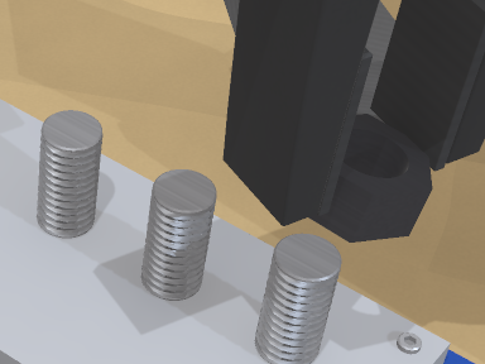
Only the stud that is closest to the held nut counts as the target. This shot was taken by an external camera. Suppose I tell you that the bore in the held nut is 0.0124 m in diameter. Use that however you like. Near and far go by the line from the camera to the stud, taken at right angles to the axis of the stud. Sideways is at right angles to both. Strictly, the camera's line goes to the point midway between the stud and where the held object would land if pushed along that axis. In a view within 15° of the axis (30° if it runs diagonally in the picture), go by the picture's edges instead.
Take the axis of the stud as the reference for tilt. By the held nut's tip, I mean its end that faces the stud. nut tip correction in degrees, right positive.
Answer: 8
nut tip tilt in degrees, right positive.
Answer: -8
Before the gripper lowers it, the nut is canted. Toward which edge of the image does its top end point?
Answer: Right
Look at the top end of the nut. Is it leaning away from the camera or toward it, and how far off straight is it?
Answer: Away from the camera, 8 degrees
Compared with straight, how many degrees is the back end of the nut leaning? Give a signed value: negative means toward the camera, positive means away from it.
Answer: +8°
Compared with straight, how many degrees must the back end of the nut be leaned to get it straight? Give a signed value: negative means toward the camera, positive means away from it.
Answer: -8°
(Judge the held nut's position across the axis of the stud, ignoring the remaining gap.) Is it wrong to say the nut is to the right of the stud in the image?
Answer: No
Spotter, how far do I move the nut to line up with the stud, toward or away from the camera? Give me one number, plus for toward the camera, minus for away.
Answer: -4.1 mm
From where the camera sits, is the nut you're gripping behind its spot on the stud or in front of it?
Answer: In front
